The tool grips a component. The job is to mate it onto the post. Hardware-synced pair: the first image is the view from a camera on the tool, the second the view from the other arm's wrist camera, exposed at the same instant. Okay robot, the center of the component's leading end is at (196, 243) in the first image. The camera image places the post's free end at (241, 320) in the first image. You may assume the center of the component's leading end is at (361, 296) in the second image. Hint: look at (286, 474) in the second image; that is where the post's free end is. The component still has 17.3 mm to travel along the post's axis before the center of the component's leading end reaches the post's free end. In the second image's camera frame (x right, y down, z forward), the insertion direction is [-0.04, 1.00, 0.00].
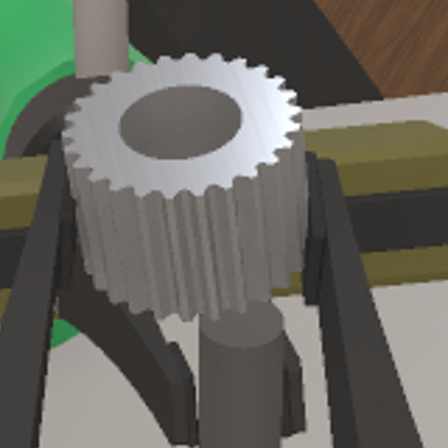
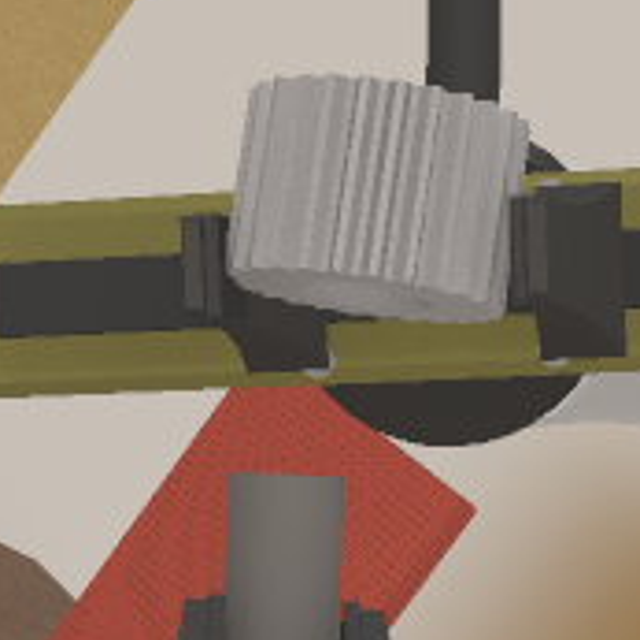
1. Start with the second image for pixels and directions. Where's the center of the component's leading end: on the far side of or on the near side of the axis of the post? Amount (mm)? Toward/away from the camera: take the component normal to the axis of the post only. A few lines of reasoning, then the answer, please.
The second image: leading end at (361, 296), post at (286, 474)
The first image: leading end at (196, 243), post at (241, 320)
Let g be the gap along the axis, d the offset away from the second image's camera, and s the offset to the right in the second image
s ≈ 6.3 mm
In the second image it looks 17.3 mm out along the axis: 1.0 g + 0.01 d = 17.3
In the first image it looks 8.9 mm out along the axis: 0.78 g - 0.61 d - 0.08 s = 8.9
Solving: g = 17.2 mm, d = 6.6 mm
Final answer: Far side, 6.6 mm

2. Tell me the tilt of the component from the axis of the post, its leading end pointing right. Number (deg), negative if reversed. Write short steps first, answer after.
Leading end at (361, 296)
10 mm back along its center line: (376, 193)
If it were straight, that would be at (365, 191)
The difference has a component of 11.1 px right
At about 10.48 px/mm, that's 11.1 / 10.48 = 1.1 mm
Its rear end leans asin(1.1 / 10) = 6° that way, so its leading end points left
Final answer: -6

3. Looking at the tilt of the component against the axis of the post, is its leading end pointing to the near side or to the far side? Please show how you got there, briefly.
If it were straight, the component would be seen about 94° from end-on
It's seen about 98° from end-on
Its rear end leans 98 - 94 = 4° to the far side, so its leading end points to the near side
Final answer: Near side
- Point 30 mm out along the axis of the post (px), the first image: (243, 119)
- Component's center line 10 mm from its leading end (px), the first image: (187, 177)
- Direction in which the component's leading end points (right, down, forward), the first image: [0.14, 0.82, 0.55]
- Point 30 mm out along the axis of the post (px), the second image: (300, 151)
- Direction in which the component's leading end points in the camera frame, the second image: [-0.16, 0.99, -0.06]
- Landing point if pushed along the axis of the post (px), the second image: (353, 477)
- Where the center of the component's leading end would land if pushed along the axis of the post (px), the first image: (197, 357)

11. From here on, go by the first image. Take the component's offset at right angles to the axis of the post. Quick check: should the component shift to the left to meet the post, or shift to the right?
It should shift to the right.

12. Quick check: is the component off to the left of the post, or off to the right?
It's off to the left.
